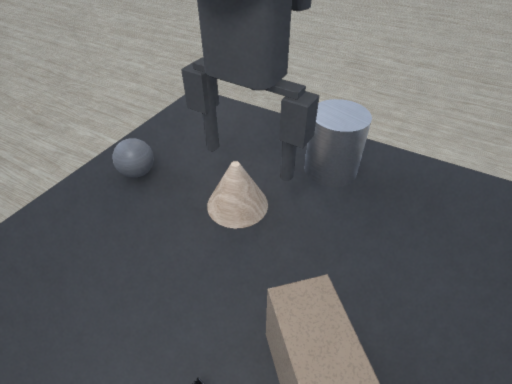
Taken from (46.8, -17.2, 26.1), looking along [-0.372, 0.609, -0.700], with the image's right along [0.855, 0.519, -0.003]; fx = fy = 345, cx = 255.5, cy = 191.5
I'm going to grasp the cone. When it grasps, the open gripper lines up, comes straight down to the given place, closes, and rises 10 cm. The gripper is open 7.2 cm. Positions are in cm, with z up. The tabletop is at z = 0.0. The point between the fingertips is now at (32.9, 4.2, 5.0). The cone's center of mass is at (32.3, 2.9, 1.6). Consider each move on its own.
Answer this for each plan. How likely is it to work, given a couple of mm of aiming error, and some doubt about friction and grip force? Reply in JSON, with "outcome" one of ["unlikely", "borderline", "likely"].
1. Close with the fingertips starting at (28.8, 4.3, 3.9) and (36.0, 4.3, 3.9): {"outcome": "unlikely"}
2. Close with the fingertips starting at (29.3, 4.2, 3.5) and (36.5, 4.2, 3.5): {"outcome": "unlikely"}
